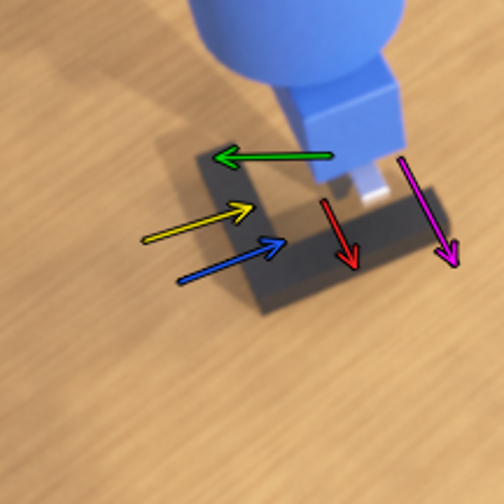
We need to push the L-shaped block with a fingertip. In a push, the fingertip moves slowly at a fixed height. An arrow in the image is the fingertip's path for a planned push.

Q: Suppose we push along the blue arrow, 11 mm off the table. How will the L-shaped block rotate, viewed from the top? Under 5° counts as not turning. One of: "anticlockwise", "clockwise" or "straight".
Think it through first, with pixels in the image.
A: The push goes from (180, 281) to (282, 242).
In the image, it goes mostly right.
The center of mass is at (304, 234). Projected to the push's height, it's at (303, 230).
The push's line passes through the center of mass.
Pushing right, through the center of mass, slides it with almost no turn.
Answer: straight
